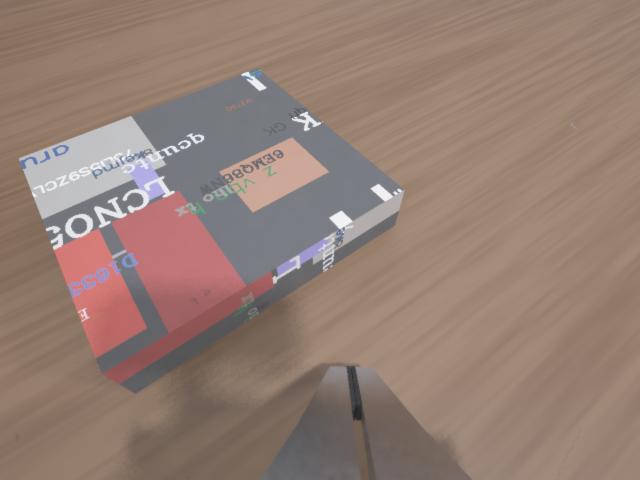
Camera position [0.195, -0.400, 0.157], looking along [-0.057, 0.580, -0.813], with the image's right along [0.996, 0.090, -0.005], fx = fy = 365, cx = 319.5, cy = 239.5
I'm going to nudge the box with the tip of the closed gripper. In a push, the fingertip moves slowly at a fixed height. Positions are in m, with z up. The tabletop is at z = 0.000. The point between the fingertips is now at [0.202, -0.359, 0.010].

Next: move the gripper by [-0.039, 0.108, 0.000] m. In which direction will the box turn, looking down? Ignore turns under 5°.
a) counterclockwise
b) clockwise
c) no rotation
a

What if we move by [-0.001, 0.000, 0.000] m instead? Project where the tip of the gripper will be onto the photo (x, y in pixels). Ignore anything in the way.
[347, 371]

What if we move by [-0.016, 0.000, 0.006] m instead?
[309, 364]
